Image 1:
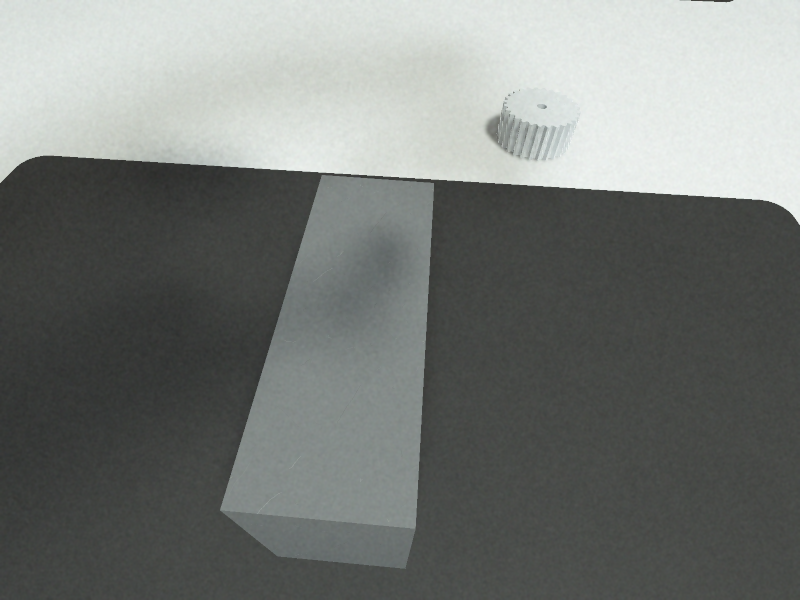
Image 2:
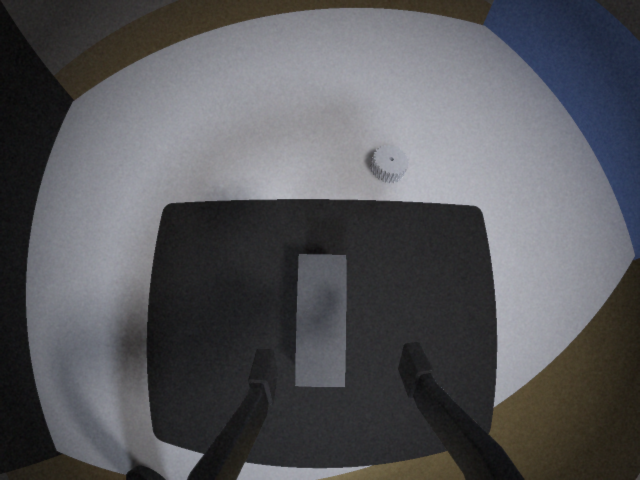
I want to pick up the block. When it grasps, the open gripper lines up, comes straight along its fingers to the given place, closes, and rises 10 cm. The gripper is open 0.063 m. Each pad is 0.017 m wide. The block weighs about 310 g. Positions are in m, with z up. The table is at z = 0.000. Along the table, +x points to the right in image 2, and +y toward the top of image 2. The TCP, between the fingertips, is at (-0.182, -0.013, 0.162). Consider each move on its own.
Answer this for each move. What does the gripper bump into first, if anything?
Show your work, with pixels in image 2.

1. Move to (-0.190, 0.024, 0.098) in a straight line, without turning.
Path of the gripper's tip: (339, 362) to (321, 297)
Height above the table: 0.162 m to 0.098 m
Nothing is in the way.
Answer: Nothing

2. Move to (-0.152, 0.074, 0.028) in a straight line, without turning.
Path of the gripper's tip: (339, 362) to (355, 255)
Height above the table: 0.162 m to 0.028 m
After 0.110 m, a finger hits the block at (316, 285).
Answer: The block

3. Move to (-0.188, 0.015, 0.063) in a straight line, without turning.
Path of the gripper's tip: (339, 362) to (322, 310)
Height above the table: 0.162 m to 0.063 m
Nothing is in the way.
Answer: Nothing
